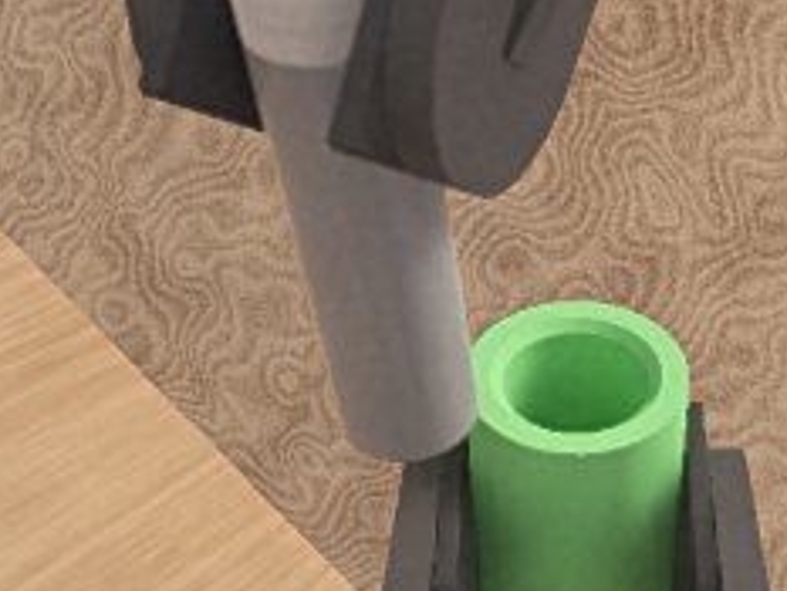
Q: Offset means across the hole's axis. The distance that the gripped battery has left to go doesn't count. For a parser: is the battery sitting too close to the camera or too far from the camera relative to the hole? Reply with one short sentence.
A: It is too close to the camera.

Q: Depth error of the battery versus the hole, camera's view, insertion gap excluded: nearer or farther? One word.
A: nearer

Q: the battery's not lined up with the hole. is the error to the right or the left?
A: to the left

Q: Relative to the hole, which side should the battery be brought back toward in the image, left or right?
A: Right

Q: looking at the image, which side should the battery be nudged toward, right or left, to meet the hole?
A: right

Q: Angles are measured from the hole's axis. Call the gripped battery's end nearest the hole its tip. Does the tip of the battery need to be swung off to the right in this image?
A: No.

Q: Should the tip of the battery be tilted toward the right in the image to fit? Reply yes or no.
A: no

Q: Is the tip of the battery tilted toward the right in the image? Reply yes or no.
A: yes
